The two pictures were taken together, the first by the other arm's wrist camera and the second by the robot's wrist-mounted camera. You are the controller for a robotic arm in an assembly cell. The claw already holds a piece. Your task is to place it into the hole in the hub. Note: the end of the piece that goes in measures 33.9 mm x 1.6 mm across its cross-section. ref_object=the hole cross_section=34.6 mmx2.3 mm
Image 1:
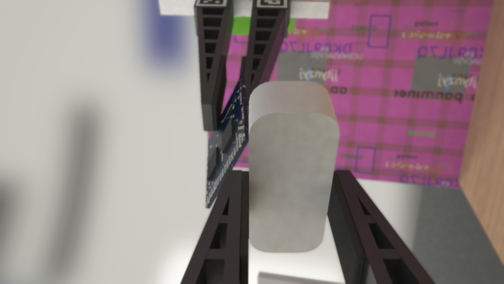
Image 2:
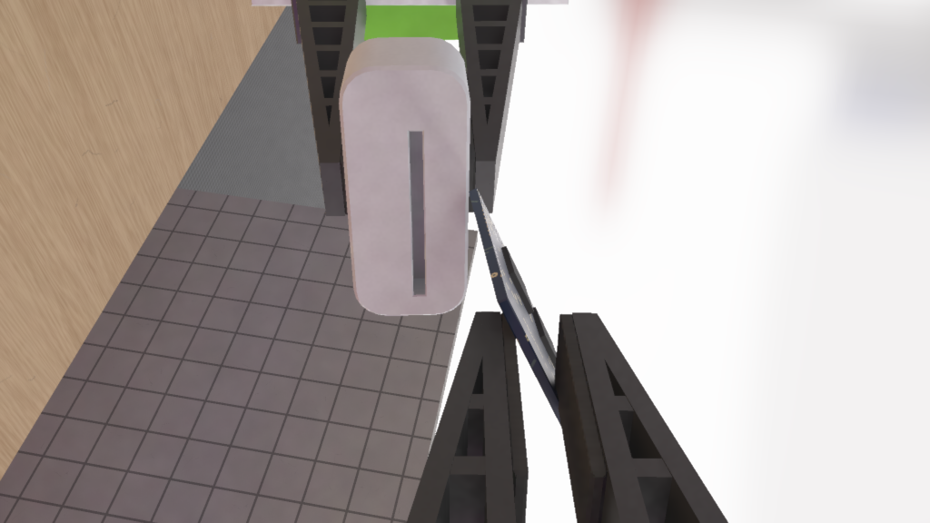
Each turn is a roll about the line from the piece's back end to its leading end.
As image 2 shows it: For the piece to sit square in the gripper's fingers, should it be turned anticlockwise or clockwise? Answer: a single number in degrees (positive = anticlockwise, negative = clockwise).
-24
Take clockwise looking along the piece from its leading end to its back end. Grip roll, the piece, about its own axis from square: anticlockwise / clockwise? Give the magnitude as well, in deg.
Clockwise, 24°
